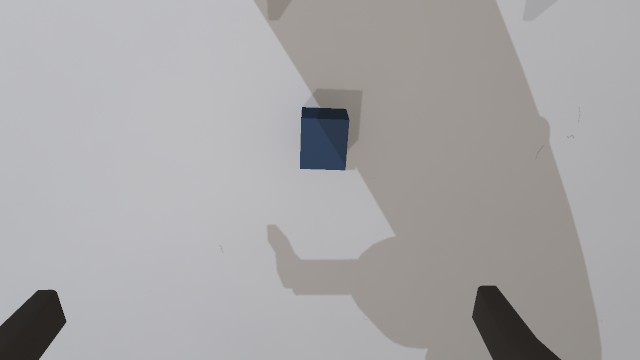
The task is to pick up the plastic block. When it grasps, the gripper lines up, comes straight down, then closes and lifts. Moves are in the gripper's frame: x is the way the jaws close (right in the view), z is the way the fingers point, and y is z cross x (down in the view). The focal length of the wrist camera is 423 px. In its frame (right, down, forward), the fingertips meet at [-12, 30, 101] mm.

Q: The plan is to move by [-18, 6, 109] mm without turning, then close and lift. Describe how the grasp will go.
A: A finger catches its edge, and pushes it aside.
